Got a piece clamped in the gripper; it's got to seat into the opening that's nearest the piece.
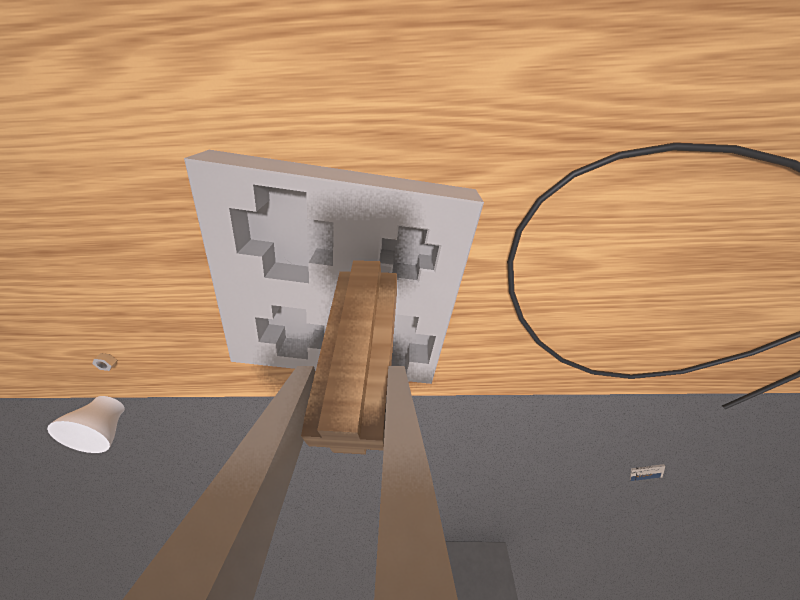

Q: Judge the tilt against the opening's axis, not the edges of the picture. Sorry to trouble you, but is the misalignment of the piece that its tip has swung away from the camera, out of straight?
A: No
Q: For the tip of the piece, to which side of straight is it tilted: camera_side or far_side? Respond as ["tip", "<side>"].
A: ["tip", "camera_side"]
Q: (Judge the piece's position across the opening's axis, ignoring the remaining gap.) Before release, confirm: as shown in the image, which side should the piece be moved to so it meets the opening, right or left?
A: Right
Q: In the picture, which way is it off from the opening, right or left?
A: left
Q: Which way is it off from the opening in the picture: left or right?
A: Left
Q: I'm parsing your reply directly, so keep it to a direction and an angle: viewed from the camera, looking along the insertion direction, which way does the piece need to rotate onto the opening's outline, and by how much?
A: clockwise 8°
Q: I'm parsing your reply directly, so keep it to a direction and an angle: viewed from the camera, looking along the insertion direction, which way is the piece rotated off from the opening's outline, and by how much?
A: counterclockwise 8°
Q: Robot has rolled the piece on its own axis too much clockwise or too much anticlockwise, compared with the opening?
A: anticlockwise
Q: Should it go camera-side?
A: Yes.
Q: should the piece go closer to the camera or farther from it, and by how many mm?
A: closer to the camera, 11.1 mm
